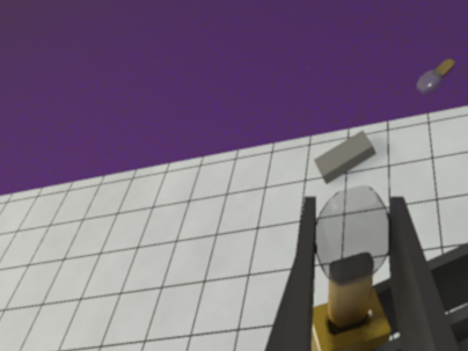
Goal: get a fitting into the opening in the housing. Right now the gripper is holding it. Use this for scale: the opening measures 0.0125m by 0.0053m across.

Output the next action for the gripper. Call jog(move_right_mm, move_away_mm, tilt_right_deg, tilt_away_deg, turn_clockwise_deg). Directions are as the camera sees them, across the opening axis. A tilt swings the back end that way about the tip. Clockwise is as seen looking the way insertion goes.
jog(0.0, -0.1, 0, 0, 0)
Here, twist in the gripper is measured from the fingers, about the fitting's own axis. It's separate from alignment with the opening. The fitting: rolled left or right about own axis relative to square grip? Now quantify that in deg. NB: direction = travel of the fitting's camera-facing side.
17.8° right
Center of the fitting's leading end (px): (348, 318)
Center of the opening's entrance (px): (348, 319)
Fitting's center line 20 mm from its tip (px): (351, 270)
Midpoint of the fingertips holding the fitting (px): (352, 225)
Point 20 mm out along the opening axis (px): (351, 271)
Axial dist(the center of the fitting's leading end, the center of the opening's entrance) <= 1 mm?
Yes
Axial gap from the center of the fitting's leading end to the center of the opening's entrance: 0 mm
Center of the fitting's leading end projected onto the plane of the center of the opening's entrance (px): (348, 319)
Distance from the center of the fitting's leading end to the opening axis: 0 mm
